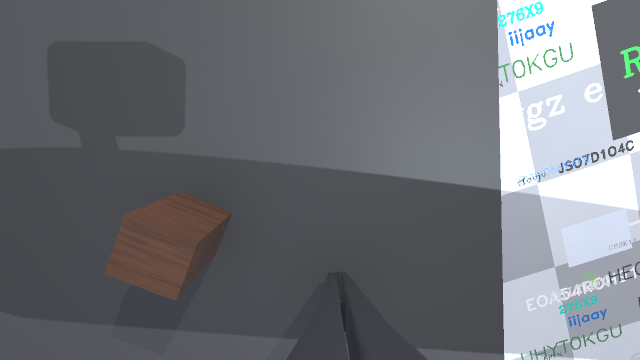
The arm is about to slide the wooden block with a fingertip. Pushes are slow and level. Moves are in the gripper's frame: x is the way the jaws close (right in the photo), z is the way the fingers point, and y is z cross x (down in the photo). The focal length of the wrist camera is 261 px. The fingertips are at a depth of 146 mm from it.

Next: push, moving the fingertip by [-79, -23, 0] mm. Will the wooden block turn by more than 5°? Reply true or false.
true
